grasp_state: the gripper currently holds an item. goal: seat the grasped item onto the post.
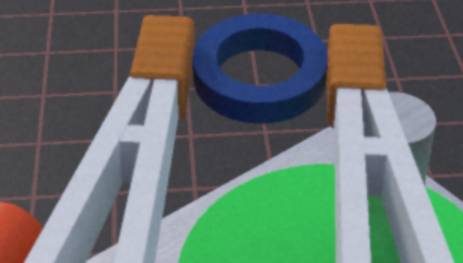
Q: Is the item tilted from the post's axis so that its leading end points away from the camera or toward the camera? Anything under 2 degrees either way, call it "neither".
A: Away

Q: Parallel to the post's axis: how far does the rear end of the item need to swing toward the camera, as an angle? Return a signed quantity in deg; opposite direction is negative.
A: -3.9

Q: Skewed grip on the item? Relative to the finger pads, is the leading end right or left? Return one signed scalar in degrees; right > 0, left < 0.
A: 0.5

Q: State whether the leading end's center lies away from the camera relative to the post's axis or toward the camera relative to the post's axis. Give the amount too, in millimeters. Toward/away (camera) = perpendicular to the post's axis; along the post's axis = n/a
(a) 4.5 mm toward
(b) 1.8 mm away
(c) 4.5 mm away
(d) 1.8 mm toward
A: a

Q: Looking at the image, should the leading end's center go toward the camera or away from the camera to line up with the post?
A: Away
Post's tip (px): (395,116)
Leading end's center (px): (259,78)
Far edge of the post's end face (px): (396,92)
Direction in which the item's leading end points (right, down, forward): [0.01, 0.75, 0.67]
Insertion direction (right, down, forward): [-0.01, 0.79, 0.61]
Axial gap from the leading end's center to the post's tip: 9.2 mm
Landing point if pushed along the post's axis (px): (258,122)
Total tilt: 3.9 degrees
